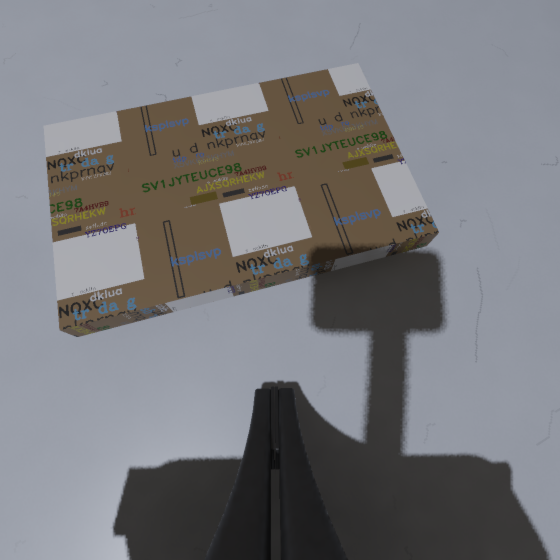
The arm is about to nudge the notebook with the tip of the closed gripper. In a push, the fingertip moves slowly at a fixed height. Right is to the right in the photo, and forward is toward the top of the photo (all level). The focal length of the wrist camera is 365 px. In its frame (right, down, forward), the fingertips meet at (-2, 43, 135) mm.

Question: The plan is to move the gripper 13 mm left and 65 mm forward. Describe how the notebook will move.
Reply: It slides along with almost no turn.
